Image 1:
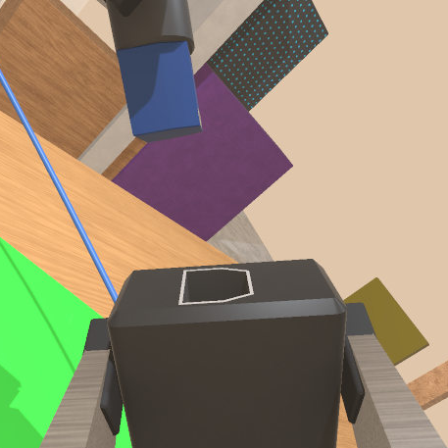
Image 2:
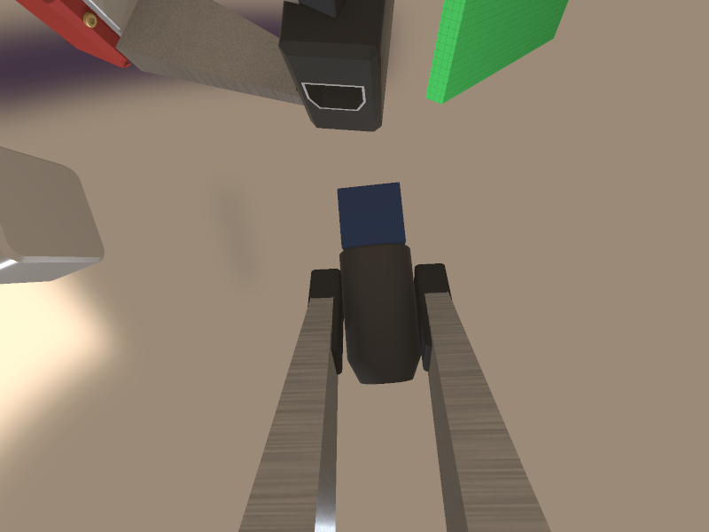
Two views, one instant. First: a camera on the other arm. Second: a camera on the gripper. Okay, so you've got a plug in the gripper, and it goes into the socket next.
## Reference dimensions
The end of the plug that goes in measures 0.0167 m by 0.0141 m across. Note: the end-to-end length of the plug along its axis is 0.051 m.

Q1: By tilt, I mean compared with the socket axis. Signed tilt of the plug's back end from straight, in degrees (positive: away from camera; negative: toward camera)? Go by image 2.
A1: -7°
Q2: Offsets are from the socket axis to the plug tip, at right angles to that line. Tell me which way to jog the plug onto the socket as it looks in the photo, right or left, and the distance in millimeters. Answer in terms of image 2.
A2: Left, 12.8 millimeters
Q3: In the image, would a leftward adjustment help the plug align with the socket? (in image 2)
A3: Yes
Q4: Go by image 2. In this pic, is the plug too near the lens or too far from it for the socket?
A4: Too near
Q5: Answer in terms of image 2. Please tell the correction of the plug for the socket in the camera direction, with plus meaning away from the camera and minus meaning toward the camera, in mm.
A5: +9.7 mm
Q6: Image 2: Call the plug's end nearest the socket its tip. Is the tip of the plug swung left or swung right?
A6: It's swung left.
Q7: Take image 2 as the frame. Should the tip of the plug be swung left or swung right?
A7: It should be swung right.
